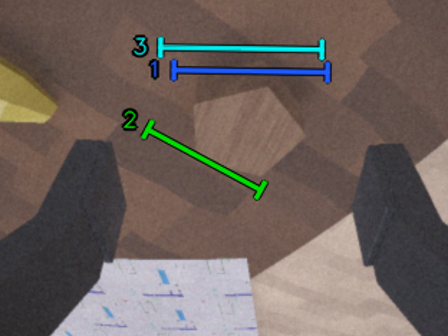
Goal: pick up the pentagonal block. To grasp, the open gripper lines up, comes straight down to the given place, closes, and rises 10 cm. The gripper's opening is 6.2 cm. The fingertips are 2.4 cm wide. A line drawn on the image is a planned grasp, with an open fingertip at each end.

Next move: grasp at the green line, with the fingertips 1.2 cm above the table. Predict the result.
A finger catches its edge, and pushes it aside.
